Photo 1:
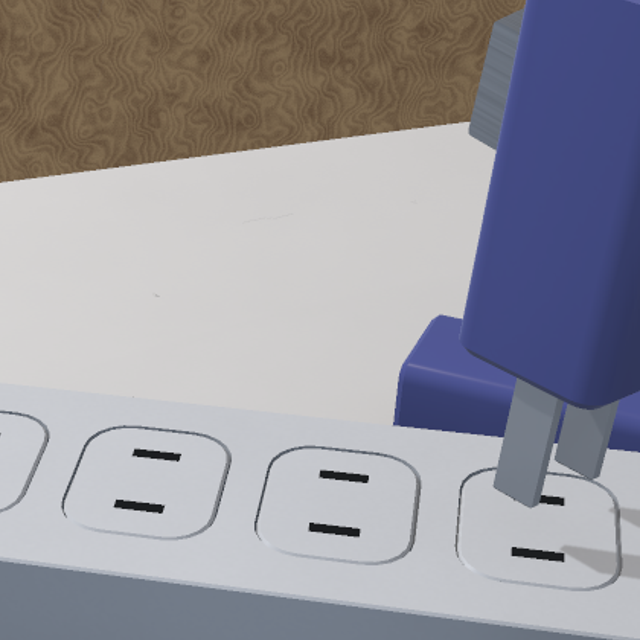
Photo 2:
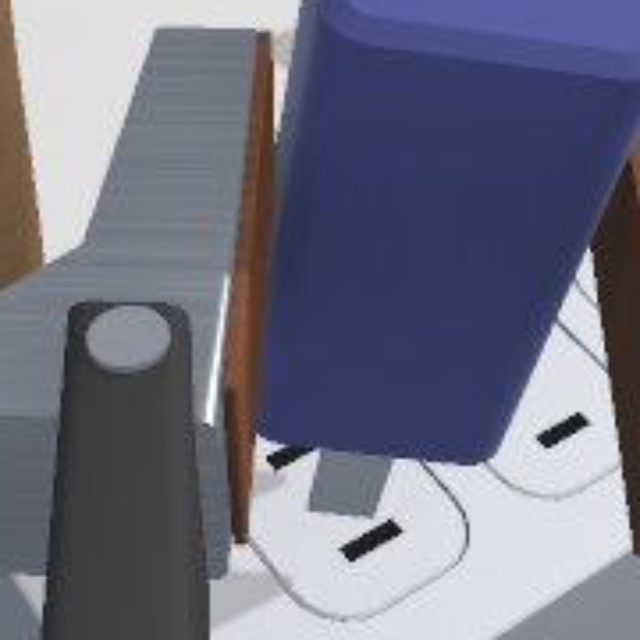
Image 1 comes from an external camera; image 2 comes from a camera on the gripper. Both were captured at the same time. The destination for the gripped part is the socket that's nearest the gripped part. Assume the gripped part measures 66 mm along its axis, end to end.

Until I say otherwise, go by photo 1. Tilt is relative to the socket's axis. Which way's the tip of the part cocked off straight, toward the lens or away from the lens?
Toward
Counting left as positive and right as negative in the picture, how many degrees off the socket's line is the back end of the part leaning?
-3°
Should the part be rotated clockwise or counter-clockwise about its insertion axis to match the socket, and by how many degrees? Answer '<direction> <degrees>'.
counter-clockwise 39
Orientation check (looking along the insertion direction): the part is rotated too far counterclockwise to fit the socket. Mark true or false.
False
